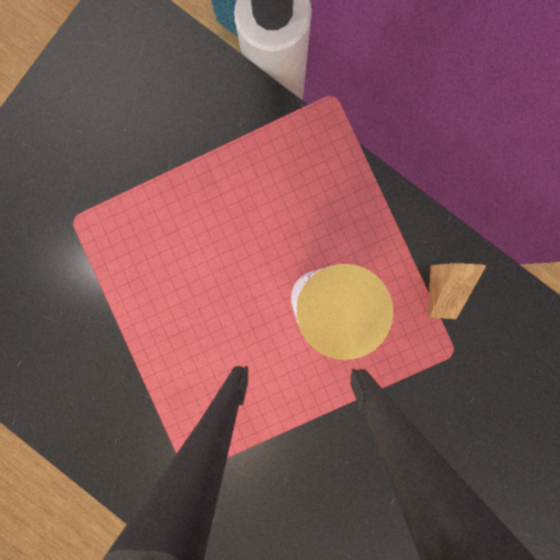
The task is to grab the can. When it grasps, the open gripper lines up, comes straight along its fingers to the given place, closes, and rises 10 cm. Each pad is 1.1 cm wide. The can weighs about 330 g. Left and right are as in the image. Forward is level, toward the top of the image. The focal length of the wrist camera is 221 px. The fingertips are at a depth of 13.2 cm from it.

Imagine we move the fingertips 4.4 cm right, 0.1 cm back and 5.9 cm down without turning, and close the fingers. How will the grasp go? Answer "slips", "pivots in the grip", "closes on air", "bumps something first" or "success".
slips

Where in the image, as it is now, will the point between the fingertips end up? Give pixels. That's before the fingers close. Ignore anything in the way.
(345, 347)

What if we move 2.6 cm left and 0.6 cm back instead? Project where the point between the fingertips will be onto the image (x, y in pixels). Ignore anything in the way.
(256, 383)

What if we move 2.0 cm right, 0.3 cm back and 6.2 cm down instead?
(317, 347)
